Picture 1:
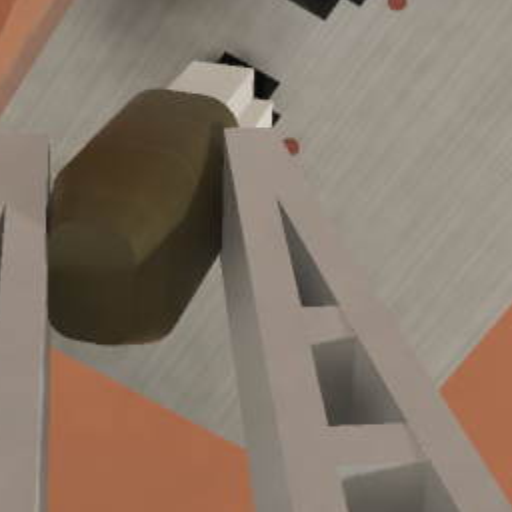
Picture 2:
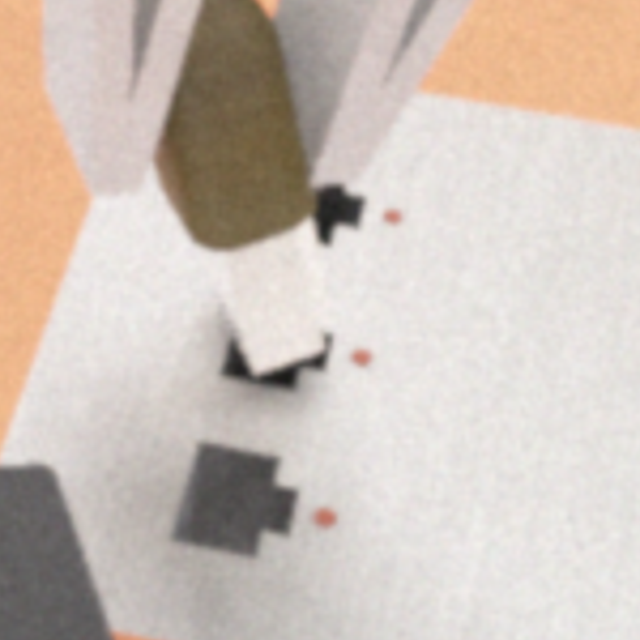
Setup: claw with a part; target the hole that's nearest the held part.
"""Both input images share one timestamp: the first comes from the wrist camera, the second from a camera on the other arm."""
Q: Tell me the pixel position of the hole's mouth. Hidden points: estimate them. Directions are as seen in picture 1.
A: (223, 108)

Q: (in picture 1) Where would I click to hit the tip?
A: (221, 115)

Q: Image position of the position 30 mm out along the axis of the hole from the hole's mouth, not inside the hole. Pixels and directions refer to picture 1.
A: (211, 274)

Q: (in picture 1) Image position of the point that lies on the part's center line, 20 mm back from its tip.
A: (165, 187)

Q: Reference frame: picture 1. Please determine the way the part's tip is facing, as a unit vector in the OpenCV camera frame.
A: [0.28, -0.20, 0.94]

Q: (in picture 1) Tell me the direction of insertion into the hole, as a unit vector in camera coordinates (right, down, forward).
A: [0.06, -0.35, 0.94]

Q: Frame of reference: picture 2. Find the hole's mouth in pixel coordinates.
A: (268, 340)

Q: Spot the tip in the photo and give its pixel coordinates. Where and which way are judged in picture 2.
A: (268, 327)

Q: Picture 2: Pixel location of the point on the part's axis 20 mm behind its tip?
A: (226, 152)

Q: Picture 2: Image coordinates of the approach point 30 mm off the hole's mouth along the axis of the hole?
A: (297, 80)

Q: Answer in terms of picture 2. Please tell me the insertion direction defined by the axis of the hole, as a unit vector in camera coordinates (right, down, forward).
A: [0.01, 0.81, 0.58]

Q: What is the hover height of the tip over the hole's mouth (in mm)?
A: 1.6

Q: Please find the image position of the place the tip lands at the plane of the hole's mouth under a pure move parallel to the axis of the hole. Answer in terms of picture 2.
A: (267, 340)

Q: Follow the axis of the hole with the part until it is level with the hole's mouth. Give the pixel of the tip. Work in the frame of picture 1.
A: (222, 108)

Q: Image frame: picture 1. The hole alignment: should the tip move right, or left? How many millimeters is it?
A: 0.1 mm right

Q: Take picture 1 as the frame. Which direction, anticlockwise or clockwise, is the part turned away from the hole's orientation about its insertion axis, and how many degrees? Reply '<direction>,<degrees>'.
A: anticlockwise,30.2

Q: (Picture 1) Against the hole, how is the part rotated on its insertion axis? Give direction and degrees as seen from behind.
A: Anticlockwise 30.2°

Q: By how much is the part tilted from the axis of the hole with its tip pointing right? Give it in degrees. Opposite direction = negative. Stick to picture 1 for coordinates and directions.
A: +13.6

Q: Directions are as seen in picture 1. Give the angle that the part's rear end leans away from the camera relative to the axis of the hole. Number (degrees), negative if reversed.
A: -7.7

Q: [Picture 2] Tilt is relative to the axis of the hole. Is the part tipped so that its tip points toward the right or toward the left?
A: Its tip points toward the right.

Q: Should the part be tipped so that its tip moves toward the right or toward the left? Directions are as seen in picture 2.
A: Its tip should move toward the left.
